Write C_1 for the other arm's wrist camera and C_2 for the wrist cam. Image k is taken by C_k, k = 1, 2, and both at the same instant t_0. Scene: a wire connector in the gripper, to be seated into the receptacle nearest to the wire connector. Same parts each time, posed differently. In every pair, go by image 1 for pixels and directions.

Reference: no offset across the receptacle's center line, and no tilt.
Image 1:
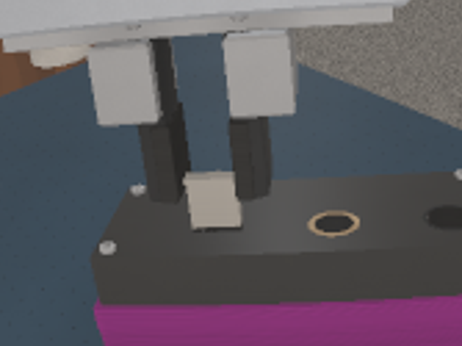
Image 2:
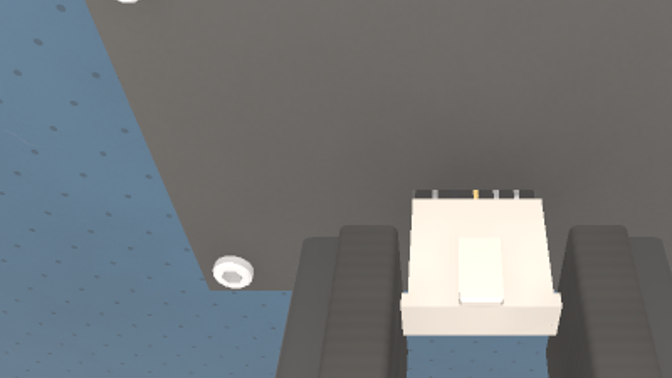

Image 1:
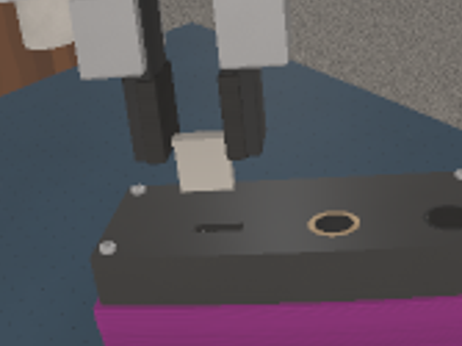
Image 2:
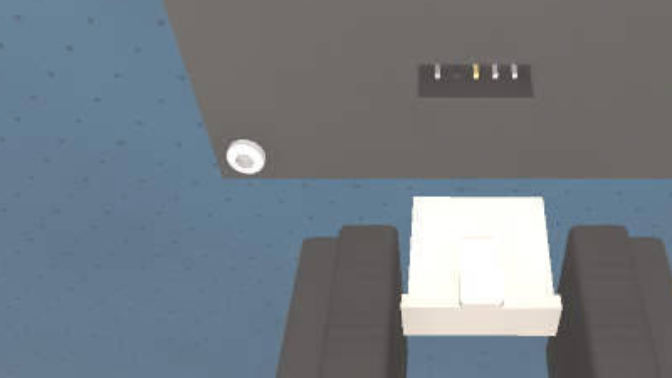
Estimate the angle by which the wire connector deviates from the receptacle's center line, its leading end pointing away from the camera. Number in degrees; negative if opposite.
2.0

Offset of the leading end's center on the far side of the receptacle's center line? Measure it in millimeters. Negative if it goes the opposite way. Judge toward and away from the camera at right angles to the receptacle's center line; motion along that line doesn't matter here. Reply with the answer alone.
-8
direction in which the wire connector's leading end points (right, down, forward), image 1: [0.10, 0.90, 0.42]

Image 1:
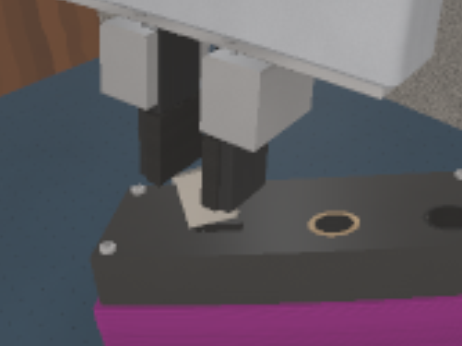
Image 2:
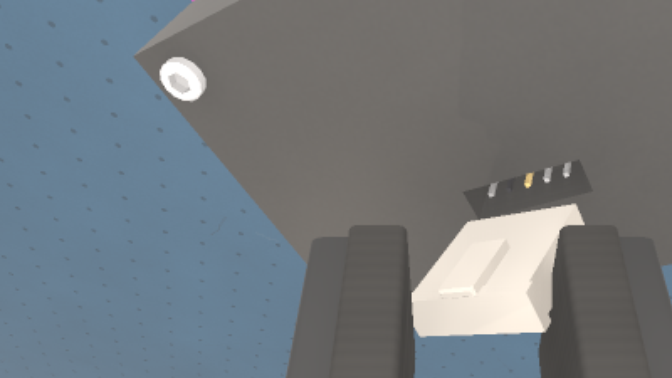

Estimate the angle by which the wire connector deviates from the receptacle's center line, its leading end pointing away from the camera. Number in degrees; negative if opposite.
-11.6

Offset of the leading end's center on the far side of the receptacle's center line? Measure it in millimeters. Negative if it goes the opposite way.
-3
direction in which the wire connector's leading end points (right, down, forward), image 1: [0.27, 0.94, 0.20]
